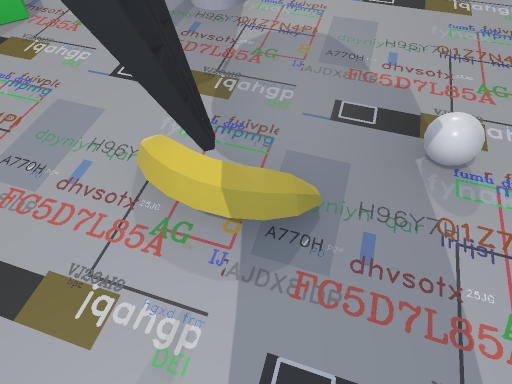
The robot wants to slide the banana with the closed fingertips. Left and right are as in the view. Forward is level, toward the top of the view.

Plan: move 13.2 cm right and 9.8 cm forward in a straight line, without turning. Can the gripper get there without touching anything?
Yes.
